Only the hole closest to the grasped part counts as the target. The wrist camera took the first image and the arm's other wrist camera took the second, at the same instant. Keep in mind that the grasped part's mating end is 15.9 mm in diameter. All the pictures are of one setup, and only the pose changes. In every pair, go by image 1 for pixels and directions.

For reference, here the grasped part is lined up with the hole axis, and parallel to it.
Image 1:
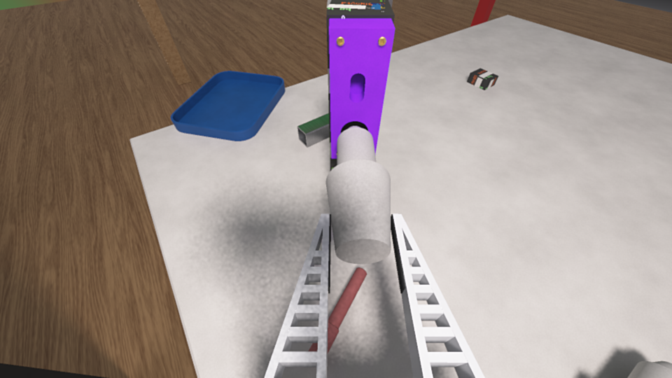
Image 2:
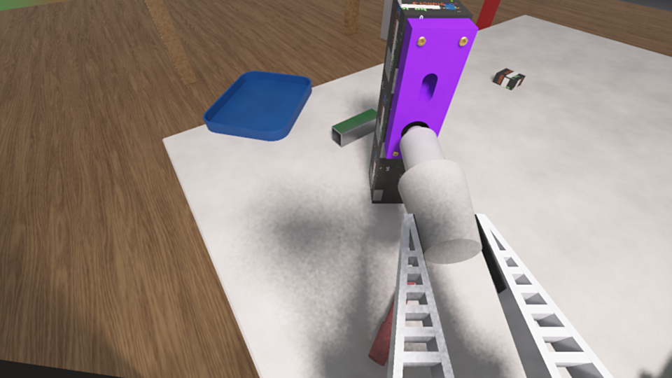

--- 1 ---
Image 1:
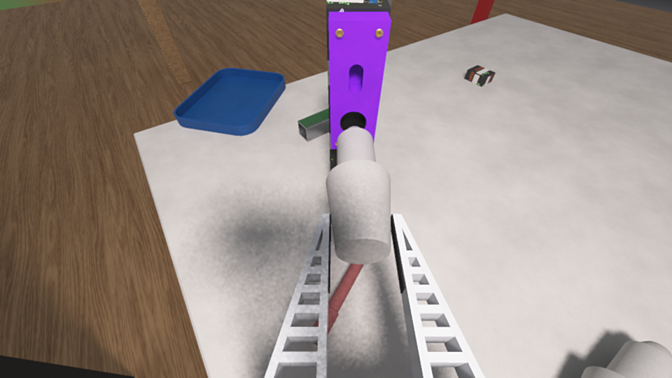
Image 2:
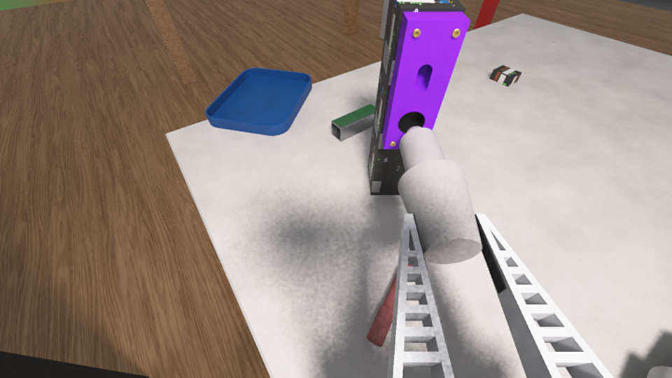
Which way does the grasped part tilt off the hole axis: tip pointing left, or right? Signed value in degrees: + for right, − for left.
0

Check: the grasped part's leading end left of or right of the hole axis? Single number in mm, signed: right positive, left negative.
0

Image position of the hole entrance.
(353, 123)

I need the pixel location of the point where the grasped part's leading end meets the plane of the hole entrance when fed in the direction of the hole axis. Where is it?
(353, 123)

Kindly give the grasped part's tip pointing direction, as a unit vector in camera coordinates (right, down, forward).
[0.00, -0.76, 0.65]

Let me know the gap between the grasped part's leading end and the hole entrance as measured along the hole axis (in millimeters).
11
